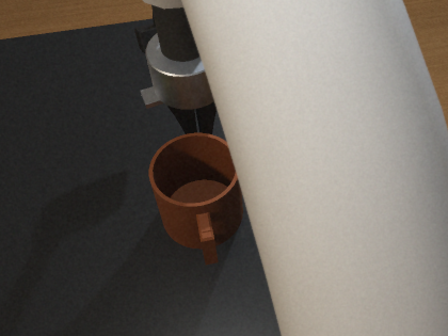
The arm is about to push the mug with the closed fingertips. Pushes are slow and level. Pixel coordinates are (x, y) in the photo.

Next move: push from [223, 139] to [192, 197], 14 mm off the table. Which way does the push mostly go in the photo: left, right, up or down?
down

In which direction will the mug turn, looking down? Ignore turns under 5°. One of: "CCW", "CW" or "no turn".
CCW
